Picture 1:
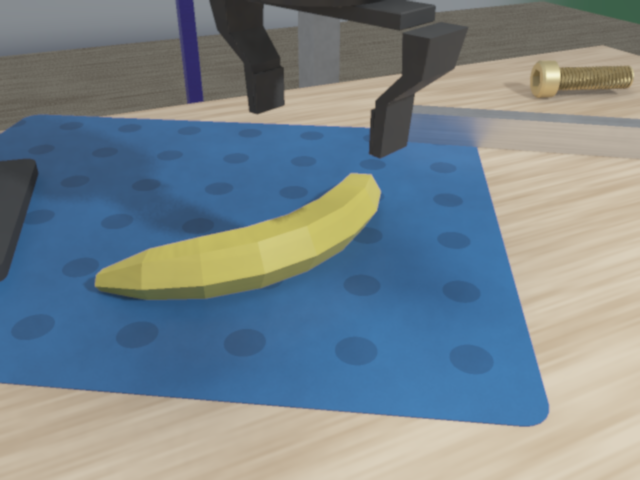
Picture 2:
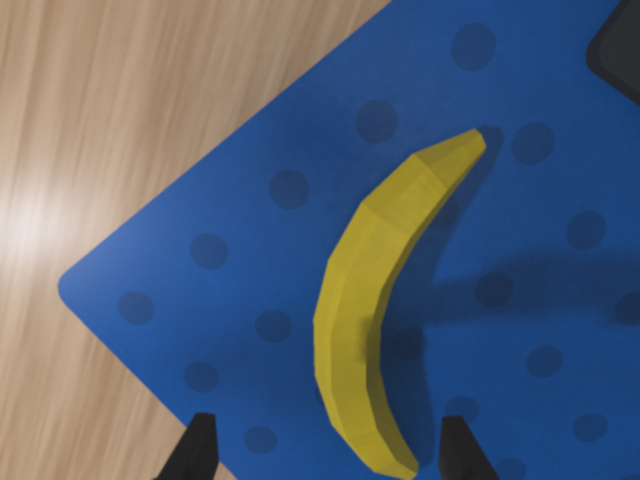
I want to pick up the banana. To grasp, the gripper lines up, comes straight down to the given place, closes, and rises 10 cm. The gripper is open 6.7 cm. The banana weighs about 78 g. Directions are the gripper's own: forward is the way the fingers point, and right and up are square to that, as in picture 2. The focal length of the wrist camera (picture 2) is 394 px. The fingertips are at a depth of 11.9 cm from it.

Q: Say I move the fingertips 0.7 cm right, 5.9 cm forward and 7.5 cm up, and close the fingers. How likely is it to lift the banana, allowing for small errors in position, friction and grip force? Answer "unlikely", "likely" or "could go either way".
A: unlikely

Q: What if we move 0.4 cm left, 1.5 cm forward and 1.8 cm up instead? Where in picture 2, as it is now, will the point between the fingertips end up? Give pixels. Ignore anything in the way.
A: (315, 357)
